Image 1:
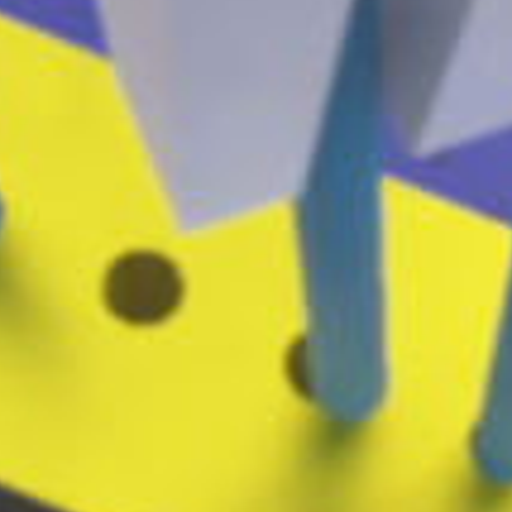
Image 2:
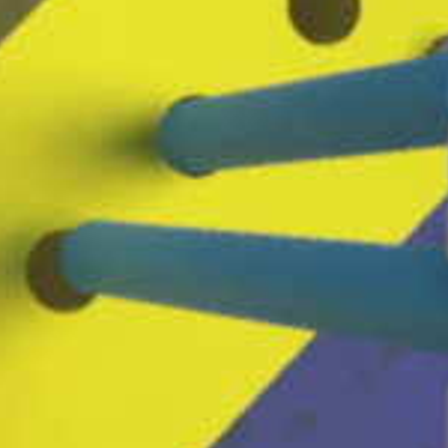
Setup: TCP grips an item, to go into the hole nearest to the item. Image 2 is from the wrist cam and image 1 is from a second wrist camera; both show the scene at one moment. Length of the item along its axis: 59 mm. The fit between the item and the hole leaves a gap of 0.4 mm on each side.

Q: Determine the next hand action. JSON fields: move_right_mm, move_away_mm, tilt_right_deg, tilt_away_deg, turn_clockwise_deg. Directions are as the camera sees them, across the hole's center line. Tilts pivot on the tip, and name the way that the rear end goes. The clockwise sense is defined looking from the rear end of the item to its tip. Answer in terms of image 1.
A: {"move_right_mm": -1.8, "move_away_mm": 1.4, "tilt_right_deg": 3, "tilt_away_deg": 3, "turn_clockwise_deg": 0}
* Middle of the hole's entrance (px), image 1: (325, 365)
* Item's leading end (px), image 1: (351, 384)
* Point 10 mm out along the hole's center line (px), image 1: (328, 302)
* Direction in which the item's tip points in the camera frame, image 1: [0.00, 0.19, 0.98]
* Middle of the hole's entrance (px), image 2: (65, 271)
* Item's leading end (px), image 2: (95, 256)
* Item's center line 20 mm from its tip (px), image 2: (248, 276)
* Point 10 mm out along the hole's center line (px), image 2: (131, 271)
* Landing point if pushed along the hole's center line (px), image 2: (92, 256)
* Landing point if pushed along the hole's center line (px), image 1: (350, 386)

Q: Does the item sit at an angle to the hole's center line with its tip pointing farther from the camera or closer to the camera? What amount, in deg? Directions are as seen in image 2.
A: 1° closer

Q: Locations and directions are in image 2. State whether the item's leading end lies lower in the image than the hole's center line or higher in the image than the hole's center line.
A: Higher

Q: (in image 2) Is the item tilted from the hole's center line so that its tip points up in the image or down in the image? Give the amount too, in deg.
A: 4° up
